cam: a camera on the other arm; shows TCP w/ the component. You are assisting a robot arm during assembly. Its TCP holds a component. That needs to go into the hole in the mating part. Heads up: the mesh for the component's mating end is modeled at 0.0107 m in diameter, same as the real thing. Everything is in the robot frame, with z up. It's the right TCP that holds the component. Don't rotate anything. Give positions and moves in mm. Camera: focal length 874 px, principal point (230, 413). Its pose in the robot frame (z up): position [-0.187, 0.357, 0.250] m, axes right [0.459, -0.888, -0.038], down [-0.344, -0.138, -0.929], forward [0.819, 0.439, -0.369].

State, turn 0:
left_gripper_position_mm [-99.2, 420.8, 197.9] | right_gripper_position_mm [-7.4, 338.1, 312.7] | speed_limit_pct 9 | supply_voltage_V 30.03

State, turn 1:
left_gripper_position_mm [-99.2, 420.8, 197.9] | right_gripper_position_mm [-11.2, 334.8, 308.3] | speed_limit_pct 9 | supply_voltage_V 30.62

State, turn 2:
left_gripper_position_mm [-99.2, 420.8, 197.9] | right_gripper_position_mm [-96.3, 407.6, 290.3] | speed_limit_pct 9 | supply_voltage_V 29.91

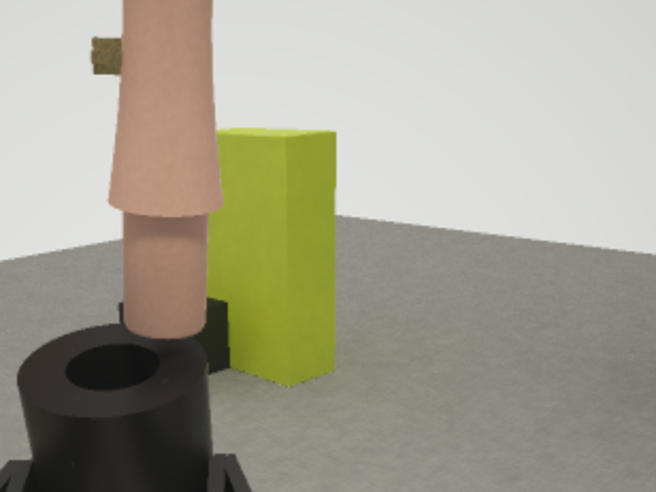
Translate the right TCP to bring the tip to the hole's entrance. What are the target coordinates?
[-103.3, 411.5, 286.3]
